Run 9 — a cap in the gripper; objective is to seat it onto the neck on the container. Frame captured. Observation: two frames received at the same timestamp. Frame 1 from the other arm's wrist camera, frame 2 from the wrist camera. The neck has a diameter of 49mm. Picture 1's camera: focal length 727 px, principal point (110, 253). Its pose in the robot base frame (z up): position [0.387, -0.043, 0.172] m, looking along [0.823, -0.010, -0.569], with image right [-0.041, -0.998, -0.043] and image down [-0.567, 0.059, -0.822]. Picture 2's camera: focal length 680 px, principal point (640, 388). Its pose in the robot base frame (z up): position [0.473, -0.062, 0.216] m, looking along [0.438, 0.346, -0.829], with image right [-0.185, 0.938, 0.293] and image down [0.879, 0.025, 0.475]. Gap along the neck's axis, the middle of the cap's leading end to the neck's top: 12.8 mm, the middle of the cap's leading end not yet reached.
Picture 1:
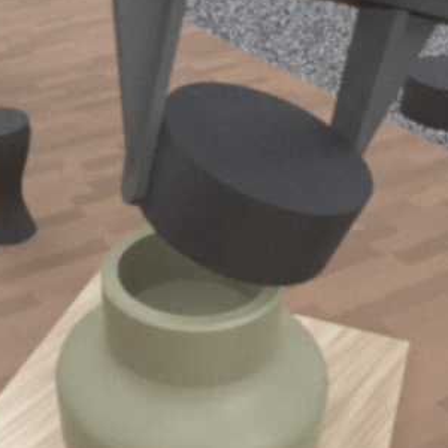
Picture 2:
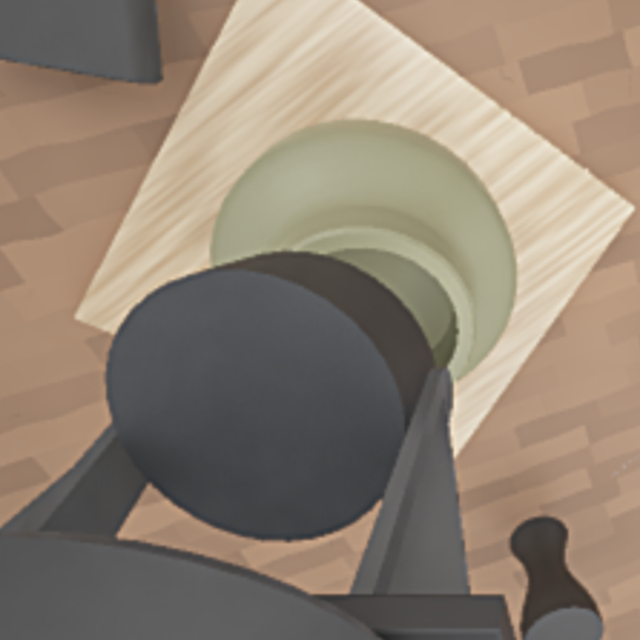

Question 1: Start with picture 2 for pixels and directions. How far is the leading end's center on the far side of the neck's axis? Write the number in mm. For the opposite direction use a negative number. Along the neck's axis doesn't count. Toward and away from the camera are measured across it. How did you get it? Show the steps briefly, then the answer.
Picture 2: leading end at (312, 376), neck at (370, 331)
Picture 1: leading end at (232, 213), neck at (192, 268)
Let g be the gap along the axis, d the offset away from picture 2's camera, and s the offset to the right in picture 2
s ≈ -10.2 mm
In picture 2 it looks 11.2 mm out along the axis: 0.41 g + 0.91 d + 0.07 s = 11.2
In picture 1 it looks 14.7 mm out along the axis: 0.81 g + 0.59 d - 0.01 s = 14.7
Solving: g = 12.6 mm, d = 7.4 mm
So: 7.4
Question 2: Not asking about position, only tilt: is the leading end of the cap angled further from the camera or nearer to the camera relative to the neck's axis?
further
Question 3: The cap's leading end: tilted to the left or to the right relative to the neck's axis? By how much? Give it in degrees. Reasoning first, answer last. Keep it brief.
Leading end at (312, 376)
20 mm back along its center line: (264, 410)
If it were straight, that would be at (301, 424)
The difference has a component of 38.9 px to the left
At about 5.89 px/mm, that's 38.9 / 5.89 = 6.6 mm
Its back end leans asin(6.6 / 20) = 19° that way, so its leading end points to the right
So: 19° right
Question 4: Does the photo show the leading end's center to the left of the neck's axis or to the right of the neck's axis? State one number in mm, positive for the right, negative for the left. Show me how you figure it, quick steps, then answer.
Leading end at (312, 376), neck at (370, 331)
Gap along the axis ≈ 12.8 mm
Pushed straight on, it lands at (318, 351)
Its miss has a component of 47.9 px to the left
Scale that way ≈ 4.69 px/mm
Offset = 47.9 / 4.69 = 10.2 mm
So: -10.2
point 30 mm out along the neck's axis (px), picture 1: (194, 167)
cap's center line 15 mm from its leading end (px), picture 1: (256, 167)
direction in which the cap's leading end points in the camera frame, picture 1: [-0.28, 0.73, 0.63]
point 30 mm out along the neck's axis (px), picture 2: (364, 392)
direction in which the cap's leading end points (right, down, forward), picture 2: [0.00, -0.34, 0.94]
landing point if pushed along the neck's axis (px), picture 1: (230, 253)
